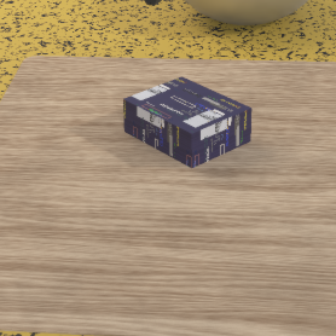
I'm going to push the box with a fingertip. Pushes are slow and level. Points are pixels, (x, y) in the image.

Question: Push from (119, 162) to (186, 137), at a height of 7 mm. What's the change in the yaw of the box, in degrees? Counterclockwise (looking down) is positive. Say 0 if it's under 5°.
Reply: 24
